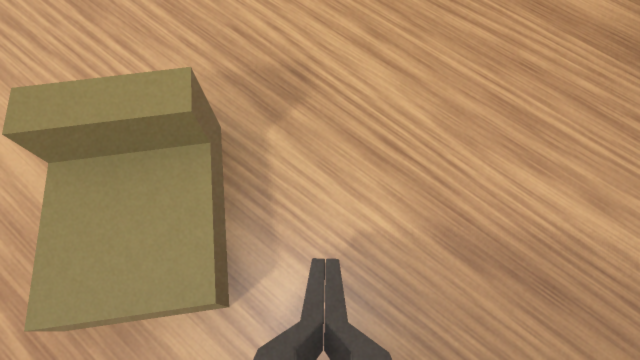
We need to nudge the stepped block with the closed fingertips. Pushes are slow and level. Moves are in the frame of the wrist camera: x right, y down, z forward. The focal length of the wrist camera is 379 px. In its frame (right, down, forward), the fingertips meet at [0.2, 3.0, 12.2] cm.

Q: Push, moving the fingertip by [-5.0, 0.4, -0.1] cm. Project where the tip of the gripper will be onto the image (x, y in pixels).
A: [170, 288]

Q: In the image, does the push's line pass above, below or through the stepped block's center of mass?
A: Below it

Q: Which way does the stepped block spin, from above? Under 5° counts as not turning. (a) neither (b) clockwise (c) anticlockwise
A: b
